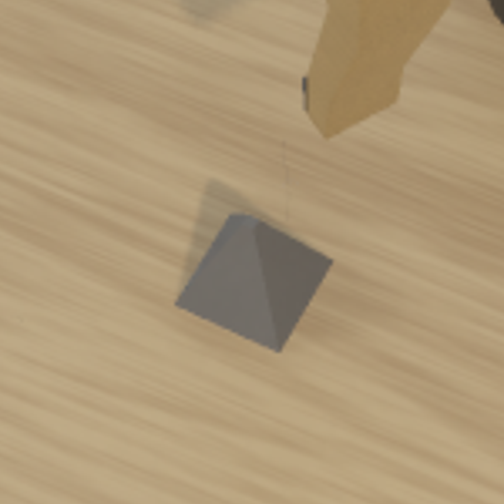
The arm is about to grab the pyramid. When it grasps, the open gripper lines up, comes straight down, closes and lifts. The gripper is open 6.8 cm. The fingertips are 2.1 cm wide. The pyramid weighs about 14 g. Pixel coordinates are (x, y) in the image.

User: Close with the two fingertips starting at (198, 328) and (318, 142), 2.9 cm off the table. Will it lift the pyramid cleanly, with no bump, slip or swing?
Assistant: Yes
